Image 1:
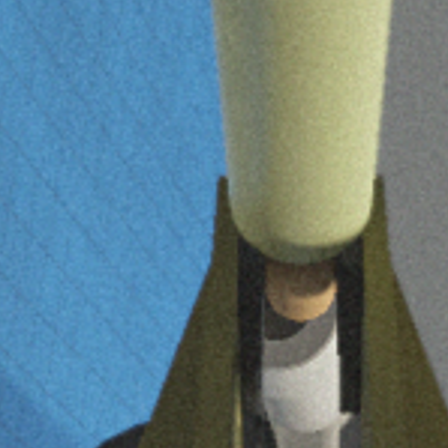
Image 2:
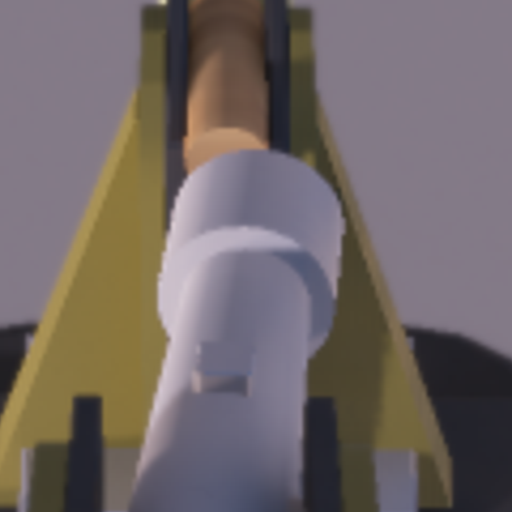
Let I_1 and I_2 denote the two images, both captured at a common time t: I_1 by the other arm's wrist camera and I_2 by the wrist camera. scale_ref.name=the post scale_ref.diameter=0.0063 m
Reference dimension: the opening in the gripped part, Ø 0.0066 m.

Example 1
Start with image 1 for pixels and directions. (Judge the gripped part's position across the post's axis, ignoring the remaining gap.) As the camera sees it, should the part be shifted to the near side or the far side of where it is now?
the near side
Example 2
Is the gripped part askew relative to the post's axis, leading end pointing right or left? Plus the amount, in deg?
5.6 degrees left
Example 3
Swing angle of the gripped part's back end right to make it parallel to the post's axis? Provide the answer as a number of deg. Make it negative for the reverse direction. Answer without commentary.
-5.6
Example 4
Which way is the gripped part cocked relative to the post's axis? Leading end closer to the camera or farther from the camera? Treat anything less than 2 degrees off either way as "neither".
neither
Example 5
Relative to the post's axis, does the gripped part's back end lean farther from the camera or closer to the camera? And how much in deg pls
0.0 degrees
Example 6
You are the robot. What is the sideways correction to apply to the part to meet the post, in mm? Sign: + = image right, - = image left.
+2.2 mm
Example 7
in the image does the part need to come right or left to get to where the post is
right
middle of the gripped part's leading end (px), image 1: (277, 306)
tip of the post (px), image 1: (300, 286)
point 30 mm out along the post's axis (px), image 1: (300, 373)
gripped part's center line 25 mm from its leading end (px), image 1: (302, 374)
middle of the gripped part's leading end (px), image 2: (258, 220)
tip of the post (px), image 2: (227, 163)
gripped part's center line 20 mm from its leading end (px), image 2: (233, 381)
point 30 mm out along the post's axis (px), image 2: (228, 398)
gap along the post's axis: 9.7 mm
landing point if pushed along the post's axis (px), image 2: (256, 151)
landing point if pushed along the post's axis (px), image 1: (276, 275)
